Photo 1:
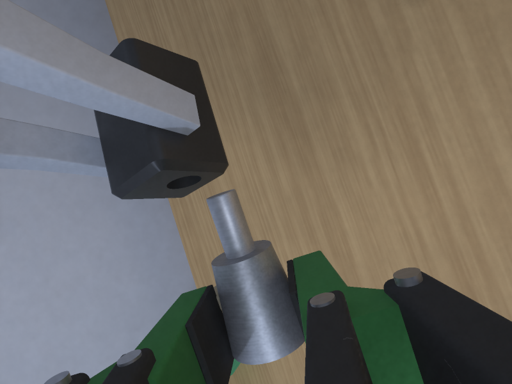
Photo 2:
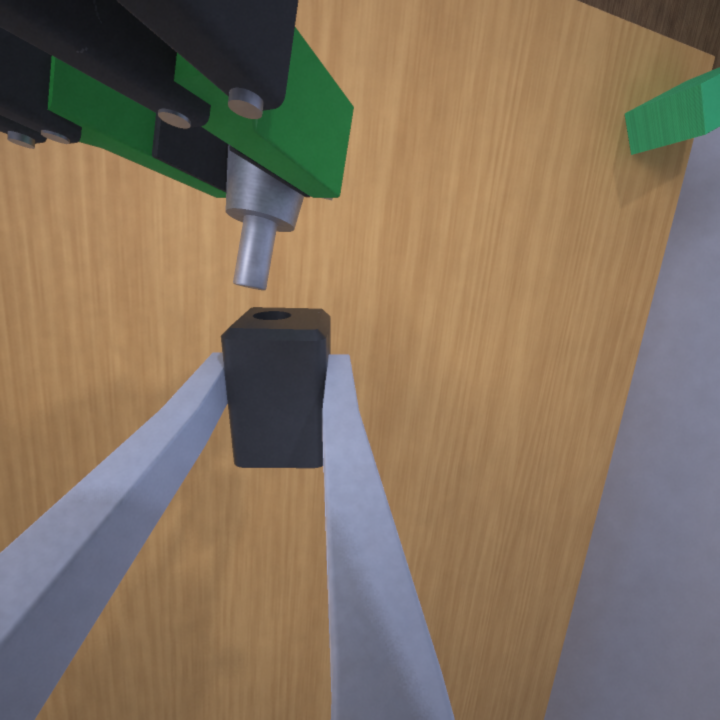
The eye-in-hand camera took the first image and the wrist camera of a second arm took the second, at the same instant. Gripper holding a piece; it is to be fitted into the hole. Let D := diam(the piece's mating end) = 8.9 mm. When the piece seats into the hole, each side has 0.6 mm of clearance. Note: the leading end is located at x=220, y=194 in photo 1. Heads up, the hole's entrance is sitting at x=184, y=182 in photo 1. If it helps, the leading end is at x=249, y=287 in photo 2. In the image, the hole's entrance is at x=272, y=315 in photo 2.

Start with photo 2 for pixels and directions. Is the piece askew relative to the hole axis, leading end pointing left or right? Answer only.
Left

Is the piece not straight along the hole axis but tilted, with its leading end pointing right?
No
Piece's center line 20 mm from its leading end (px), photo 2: x=262, y=213
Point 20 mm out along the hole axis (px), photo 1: x=202, y=249
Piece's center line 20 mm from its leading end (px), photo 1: x=243, y=258
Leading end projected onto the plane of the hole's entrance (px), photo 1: x=214, y=173
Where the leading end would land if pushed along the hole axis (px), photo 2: x=251, y=309

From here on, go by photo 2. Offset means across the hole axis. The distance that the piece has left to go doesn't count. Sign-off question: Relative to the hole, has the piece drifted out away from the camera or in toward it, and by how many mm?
Out away from the camera, 7.3 mm

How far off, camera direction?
7.3 mm too far from the camera.
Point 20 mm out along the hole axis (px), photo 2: x=268, y=236

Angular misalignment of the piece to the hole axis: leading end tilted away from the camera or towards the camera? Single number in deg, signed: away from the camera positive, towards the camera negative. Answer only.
-13.3

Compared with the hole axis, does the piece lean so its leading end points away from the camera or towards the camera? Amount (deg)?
13.3 degrees towards

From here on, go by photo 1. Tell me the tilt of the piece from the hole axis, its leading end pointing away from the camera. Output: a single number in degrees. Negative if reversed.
-18.1

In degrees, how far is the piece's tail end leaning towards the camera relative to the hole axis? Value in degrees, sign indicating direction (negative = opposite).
-18.1

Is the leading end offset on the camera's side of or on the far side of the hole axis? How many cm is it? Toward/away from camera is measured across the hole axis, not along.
0.08 cm to the camera's side
